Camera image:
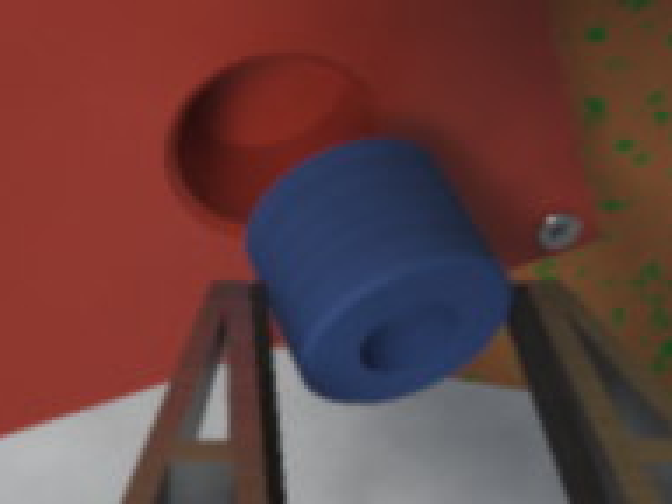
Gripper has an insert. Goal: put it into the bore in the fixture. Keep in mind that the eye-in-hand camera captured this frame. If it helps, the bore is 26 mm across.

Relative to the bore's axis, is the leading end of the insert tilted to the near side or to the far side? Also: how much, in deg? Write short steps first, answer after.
If it were straight, the insert would be seen about 38° from end-on
It's seen about 53° from end-on
Its tail end leans 53 - 38 = 15° to the far side, so its leading end points to the near side
=> 15 deg to the near side

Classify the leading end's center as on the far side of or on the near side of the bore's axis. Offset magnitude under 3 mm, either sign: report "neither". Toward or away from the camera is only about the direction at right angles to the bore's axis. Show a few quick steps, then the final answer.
Leading end at (345, 216), bore at (277, 152)
Gap along the axis ≈ 13.9 mm
Pushed straight in, it lands at (326, 152)
Its miss has a component of 12.3 px to the far side
Scale that way ≈ 6.44 px/mm
Offset = 12.3 / 6.44 = 1.9 mm
=> neither

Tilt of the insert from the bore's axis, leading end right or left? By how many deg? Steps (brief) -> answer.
Leading end at (345, 216)
10 mm back along its center line: (378, 279)
If it were straight, that would be at (360, 269)
The difference has a component of 15.6 px right
At about 8.94 px/mm, that's 15.6 / 8.94 = 1.7 mm
Its tail end leans asin(1.7 / 10) = 10° that way, so its leading end points left
=> 10 deg left
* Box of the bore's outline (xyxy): [176, 63, 377, 233]
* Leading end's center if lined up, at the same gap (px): (292, 217)
